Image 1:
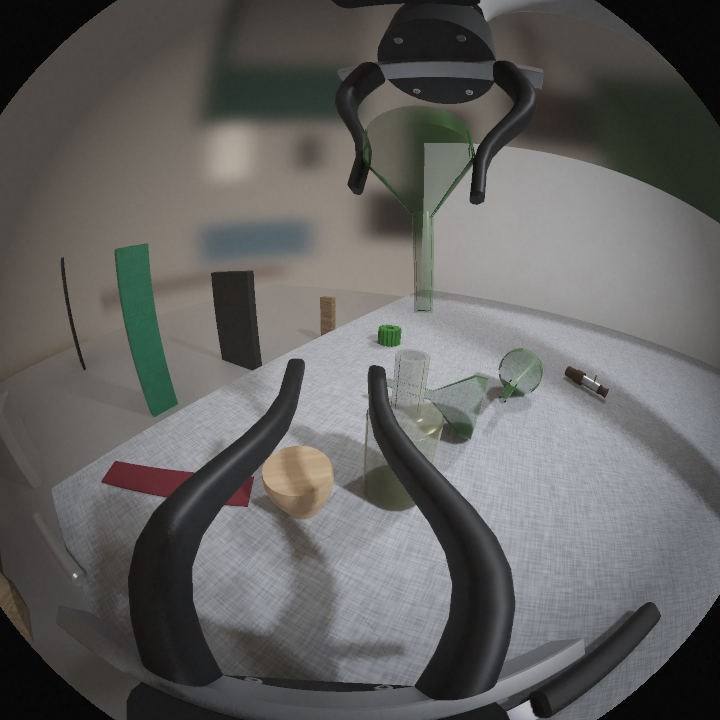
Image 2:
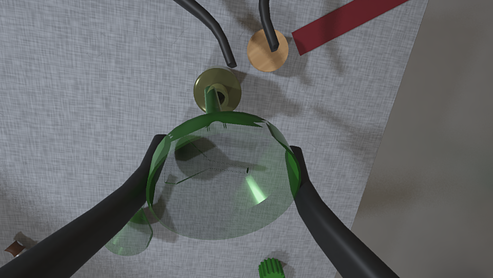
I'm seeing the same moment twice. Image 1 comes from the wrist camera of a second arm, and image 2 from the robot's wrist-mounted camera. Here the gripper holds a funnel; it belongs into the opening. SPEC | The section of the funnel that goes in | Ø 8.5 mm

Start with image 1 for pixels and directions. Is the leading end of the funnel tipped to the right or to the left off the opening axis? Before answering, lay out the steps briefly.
Leading end at [423, 312]
50 mm back along its center line: [421, 191]
If it were straight, that would be at [430, 177]
The difference has a component of 9.2 px to the left
At about 2.67 px/mm, that's 9.2 / 2.67 = 3.4 mm
Its back end leans asin(3.4 / 50) = 4° that way, so its leading end points to the right
So: Right

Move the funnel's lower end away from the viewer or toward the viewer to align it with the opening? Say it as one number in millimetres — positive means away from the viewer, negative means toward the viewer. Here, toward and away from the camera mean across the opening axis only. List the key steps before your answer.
Leading end at [423, 312], opening at [413, 355]
Gap along the axis ≈ 20.9 mm
Pushed straight in, it lands at [417, 364]
Its miss has a component of 8.2 px toward the viewer
Scale that way ≈ 0.95 px/mm
Offset = 8.2 / 0.95 = 8.6 mm
So: +8.6

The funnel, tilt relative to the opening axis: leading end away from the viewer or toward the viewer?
Toward
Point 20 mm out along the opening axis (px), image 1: [417, 309]
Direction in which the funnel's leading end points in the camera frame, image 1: [-0.02, 0.99, 0.12]
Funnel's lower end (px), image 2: [210, 91]
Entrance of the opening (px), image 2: [217, 99]
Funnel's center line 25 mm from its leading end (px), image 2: [214, 112]
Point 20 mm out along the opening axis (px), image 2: [216, 105]
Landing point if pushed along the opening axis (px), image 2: [211, 86]

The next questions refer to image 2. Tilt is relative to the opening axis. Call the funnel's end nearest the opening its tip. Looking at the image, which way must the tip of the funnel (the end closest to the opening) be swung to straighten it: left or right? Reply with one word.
right
